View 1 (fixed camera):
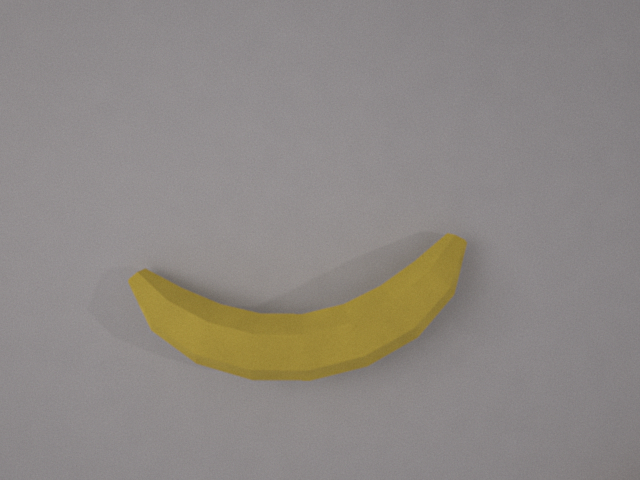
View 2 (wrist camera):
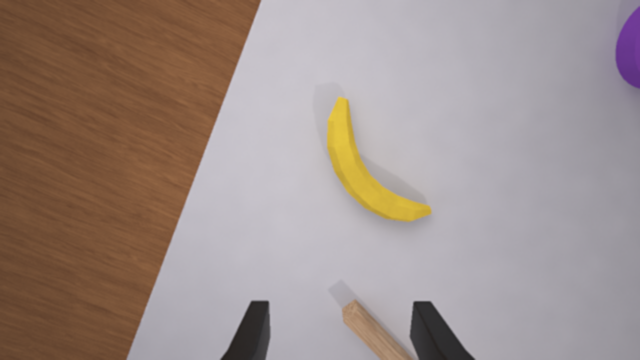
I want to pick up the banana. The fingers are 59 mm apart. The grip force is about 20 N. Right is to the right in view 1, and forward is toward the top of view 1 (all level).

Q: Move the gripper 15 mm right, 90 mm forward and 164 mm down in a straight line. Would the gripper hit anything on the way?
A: No.
